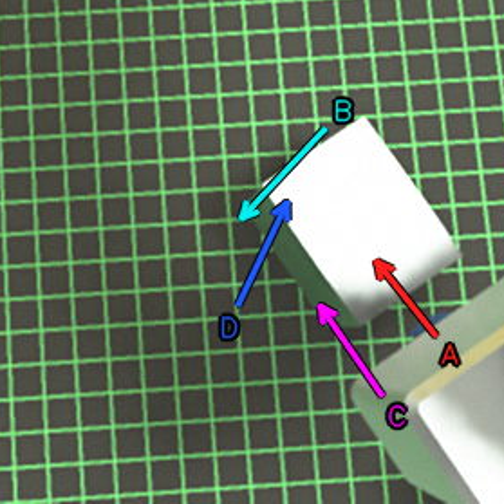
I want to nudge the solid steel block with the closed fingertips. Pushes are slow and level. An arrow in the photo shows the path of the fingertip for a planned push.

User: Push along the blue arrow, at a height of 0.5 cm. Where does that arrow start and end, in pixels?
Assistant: From (238, 304) to (287, 203)

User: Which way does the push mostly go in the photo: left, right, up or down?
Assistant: up

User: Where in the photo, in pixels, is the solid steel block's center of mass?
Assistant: (344, 229)

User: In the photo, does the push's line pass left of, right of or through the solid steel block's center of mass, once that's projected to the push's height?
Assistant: Left of it

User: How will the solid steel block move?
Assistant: It slides, and turns clockwise by about 40° (seen from above).
